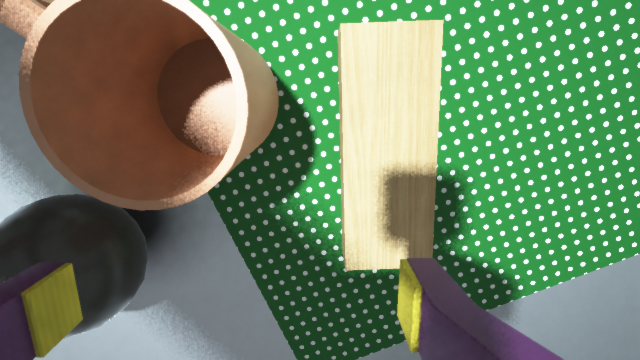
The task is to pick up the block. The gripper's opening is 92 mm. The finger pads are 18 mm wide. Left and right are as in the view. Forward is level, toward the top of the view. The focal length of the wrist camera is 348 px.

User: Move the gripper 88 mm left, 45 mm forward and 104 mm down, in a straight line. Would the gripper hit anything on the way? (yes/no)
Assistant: yes

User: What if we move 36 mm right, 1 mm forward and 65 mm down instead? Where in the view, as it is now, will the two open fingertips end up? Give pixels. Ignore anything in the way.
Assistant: (246, 213) and (442, 210)

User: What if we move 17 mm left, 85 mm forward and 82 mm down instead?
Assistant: (130, 27) and (331, 26)

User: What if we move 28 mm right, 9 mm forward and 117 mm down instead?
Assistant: (249, 172) and (400, 170)
